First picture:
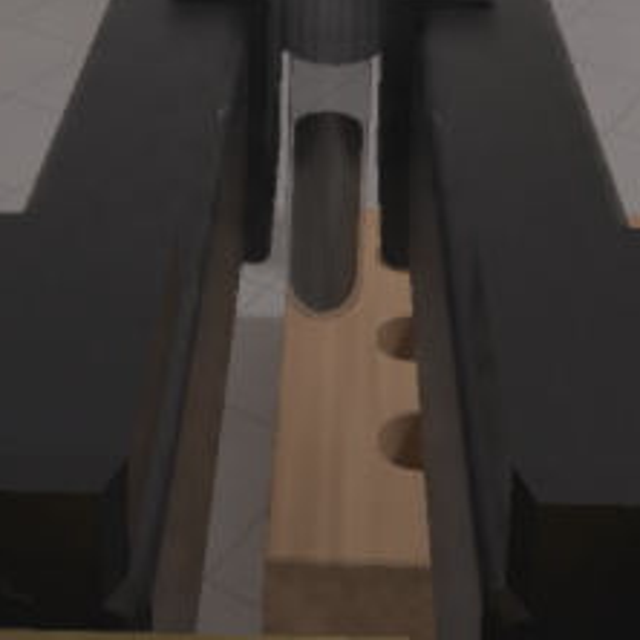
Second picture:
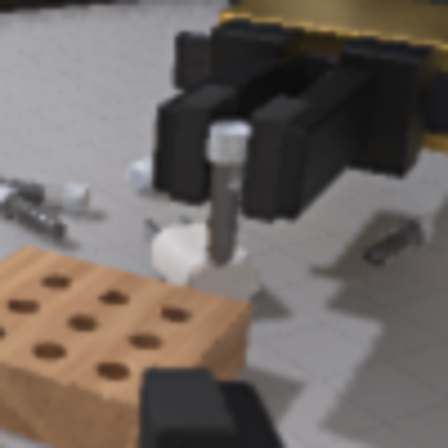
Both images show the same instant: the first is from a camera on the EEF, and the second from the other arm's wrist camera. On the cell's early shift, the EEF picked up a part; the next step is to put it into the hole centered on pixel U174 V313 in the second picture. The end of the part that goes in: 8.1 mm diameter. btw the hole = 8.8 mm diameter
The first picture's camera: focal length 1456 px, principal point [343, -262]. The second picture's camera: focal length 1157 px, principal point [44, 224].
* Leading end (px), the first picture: [321, 313]
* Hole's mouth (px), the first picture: [417, 439]
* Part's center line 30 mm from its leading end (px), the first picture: [331, 37]
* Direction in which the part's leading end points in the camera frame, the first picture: [-0.04, 0.98, 0.21]
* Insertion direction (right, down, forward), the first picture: [-0.03, 0.98, 0.21]
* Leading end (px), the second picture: [219, 267]
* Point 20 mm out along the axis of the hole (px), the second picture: [180, 243]
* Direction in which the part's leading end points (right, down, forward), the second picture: [-0.02, 0.93, 0.38]
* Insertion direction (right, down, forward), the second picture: [-0.03, 0.92, 0.38]
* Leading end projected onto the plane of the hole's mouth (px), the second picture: [213, 321]
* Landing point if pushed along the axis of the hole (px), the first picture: [318, 445]
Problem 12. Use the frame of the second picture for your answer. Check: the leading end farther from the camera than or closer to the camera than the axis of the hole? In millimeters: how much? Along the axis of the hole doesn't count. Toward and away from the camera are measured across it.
Closer, 2.4 mm
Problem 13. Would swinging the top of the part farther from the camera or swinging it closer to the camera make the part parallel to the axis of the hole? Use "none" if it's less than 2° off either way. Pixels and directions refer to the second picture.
none
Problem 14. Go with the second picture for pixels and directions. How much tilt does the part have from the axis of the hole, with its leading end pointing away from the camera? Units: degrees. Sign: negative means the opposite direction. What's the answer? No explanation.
0
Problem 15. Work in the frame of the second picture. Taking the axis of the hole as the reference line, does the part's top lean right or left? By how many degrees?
Left, 1°
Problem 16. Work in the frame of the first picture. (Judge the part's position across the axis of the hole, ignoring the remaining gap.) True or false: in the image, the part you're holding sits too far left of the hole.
True
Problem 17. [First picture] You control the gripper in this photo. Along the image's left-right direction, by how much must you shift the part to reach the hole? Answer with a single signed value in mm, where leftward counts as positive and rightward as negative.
-10.3 mm
